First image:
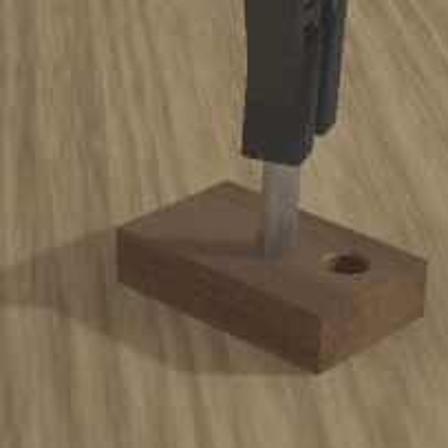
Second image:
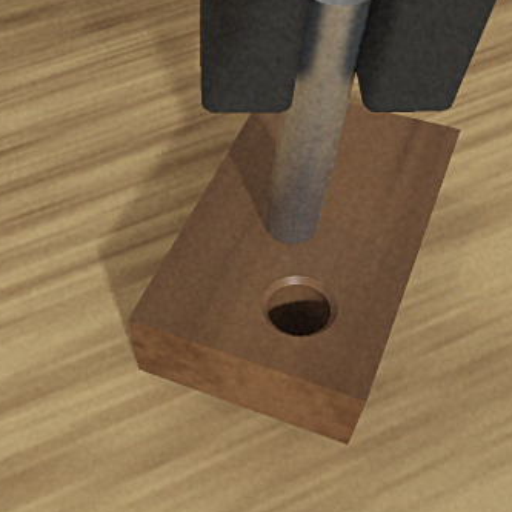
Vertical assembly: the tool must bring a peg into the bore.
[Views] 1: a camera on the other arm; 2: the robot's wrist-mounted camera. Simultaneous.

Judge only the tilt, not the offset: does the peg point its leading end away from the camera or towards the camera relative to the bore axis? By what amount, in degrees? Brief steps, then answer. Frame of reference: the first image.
If it were straight, the peg would be seen about 64° from end-on
It's seen about 65° from end-on
Its tail end leans 65 - 64 = 1° away from the camera, so its leading end points towards the camera
=> 1° towards
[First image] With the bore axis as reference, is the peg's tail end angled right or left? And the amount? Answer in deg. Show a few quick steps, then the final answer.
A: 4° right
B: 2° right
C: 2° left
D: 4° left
Leading end at (275, 249)
10 mm back along its center line: (279, 198)
If it were straight, that would be at (277, 199)
The difference has a component of 2.3 px right
At about 5.57 px/mm, that's 2.3 / 5.57 = 0.4 mm
Its tail end leans asin(0.4 / 10) = 2° that way, so its leading end points left
=> B
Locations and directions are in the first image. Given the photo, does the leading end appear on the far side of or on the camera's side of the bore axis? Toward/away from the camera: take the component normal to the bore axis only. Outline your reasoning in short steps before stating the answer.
The first image: leading end at (275, 249), bore at (346, 262)
The second image: leading end at (290, 224), bore at (299, 305)
Let g be the gap along the axis, d the offset away from the first image's camera, and s the offset to the right in the first image
s ≈ -12.9 mm
In the first image it looks 1.8 mm out along the axis: 0.89 g + 0.45 d + 0.01 s = 1.8
In the second image it looks -3.1 mm across the axis (right is positive): 0.88 d + 0.48 s = -3.1
Solving: g = 0.4 mm, d = 3.5 mm
=> Far side
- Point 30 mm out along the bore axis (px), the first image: (354, 108)
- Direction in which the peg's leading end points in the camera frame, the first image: [-0.10, 0.92, 0.37]
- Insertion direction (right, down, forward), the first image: [-0.06, 0.91, 0.40]
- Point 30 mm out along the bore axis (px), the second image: (341, 76)
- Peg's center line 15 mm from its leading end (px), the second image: (309, 128)
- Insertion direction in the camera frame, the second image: [0.03, 0.48, 0.88]
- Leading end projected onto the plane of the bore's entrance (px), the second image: (290, 225)
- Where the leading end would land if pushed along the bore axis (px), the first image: (275, 250)
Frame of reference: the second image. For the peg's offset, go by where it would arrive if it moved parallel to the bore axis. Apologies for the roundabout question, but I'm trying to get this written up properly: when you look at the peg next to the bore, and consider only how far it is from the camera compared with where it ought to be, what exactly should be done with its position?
Move it closer to the camera
